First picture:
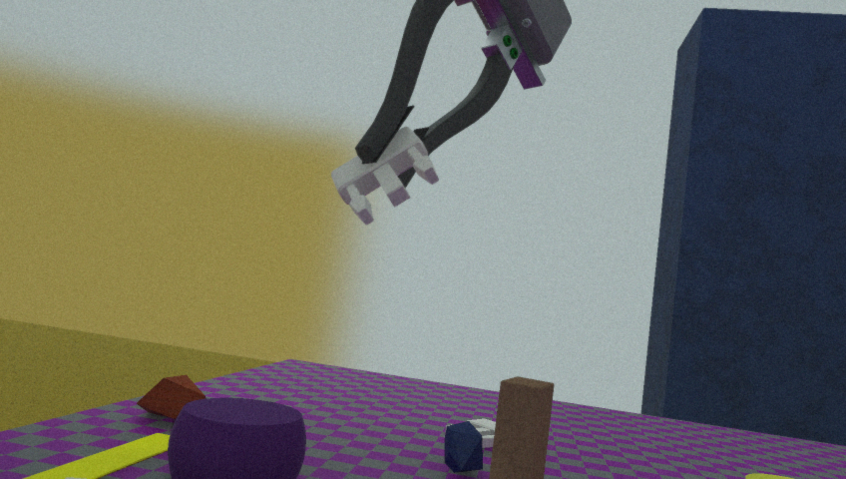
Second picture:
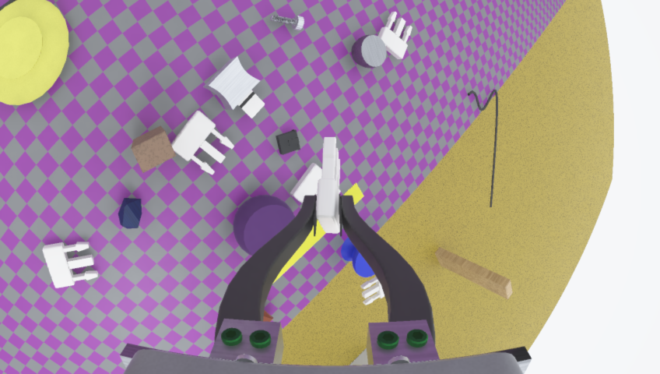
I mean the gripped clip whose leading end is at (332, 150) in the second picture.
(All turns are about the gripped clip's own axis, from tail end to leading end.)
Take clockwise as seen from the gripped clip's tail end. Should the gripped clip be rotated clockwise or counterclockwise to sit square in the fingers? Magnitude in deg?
Clockwise, 6°

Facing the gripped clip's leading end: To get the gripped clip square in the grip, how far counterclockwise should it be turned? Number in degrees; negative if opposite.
6
